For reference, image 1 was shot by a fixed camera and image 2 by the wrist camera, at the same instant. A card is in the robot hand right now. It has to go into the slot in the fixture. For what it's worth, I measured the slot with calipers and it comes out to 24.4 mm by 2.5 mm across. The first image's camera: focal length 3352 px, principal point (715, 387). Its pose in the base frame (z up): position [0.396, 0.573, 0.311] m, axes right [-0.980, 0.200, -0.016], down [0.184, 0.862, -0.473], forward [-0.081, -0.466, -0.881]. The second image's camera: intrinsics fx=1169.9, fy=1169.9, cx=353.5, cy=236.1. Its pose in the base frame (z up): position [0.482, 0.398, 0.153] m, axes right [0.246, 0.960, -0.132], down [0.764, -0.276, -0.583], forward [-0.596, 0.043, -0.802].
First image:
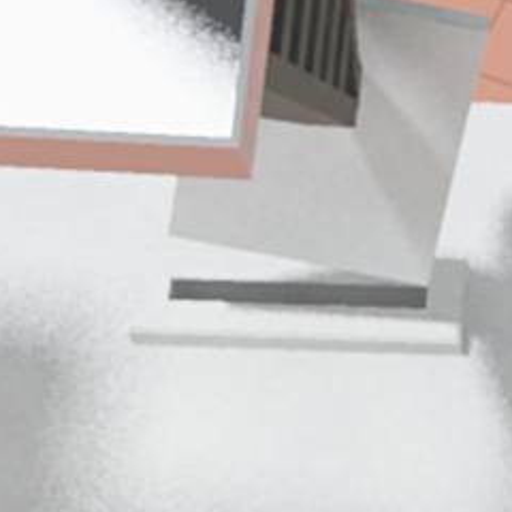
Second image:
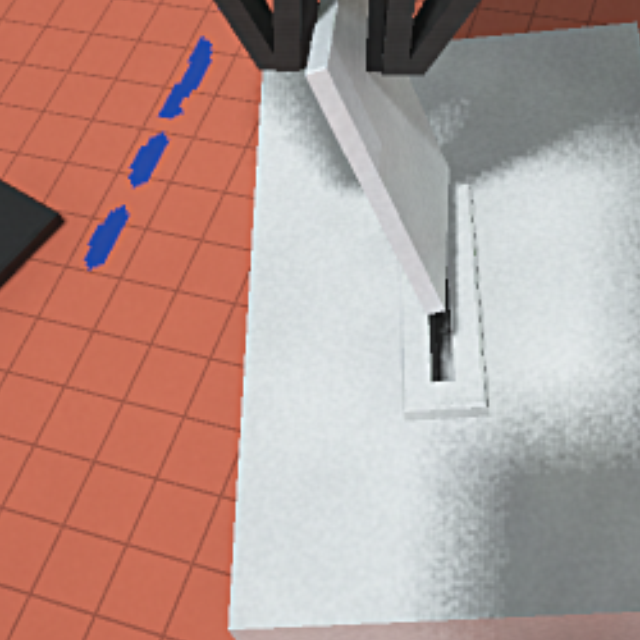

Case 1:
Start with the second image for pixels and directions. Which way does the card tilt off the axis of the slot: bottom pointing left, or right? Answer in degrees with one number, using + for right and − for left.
+14
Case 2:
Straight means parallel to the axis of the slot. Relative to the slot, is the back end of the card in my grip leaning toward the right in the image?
No
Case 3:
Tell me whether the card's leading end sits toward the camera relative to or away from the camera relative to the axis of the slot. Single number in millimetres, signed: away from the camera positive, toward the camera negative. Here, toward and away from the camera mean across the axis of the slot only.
+1.2
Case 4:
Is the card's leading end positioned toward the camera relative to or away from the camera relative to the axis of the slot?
Away
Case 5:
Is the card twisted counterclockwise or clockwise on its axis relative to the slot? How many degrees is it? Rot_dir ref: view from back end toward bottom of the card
Clockwise, 1°
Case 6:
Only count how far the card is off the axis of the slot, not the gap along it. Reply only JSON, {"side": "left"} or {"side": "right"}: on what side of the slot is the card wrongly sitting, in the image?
{"side": "right"}
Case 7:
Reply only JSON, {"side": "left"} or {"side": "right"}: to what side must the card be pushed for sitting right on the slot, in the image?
{"side": "left"}
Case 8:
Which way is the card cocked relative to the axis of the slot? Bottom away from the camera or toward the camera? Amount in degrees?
Toward, 15°
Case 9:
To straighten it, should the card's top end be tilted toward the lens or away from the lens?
Toward the lens, 15 degrees.
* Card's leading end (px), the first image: (299, 254)
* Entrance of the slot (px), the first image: (298, 292)
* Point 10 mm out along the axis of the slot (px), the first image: (284, 238)
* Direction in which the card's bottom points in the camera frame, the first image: [-0.23, 0.66, 0.72]
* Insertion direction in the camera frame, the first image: [0.02, 0.47, 0.88]
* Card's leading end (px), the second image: (439, 238)
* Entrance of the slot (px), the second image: (438, 288)
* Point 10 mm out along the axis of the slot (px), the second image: (431, 239)
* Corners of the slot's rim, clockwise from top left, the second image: (423, 207), (443, 205), (453, 379), (431, 380)
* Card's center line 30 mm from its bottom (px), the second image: (335, 18)
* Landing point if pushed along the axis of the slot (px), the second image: (444, 279)
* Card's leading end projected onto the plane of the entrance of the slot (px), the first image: (310, 300)
